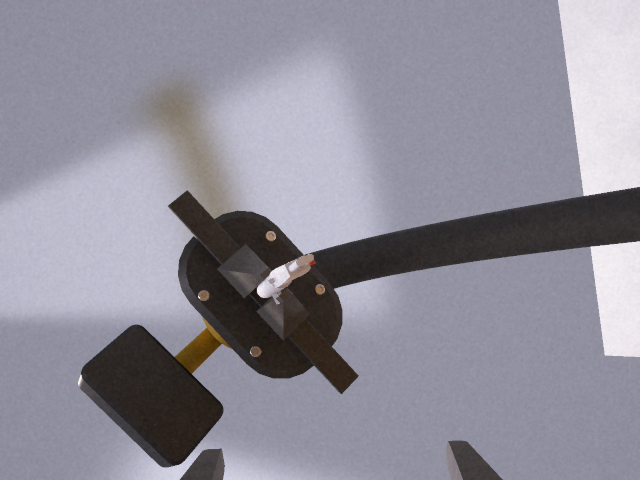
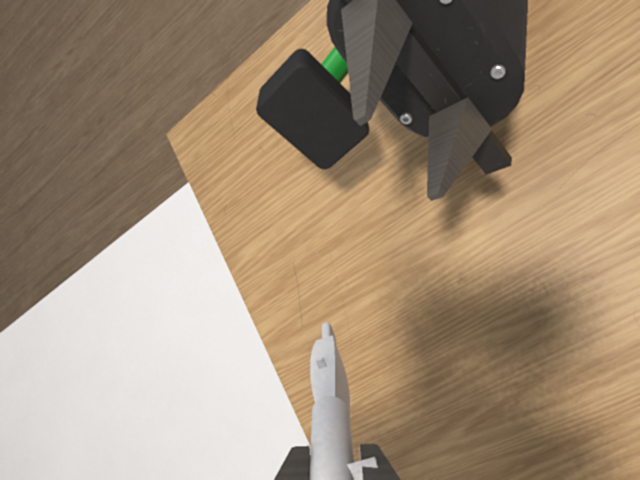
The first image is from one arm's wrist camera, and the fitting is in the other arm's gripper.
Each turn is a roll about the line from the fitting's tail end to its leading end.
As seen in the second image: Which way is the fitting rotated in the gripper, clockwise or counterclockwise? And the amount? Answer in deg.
17 deg counterclockwise
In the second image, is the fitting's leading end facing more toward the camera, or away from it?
away
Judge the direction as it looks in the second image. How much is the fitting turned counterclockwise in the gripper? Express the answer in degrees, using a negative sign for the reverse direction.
17
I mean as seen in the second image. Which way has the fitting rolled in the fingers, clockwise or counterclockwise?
counterclockwise
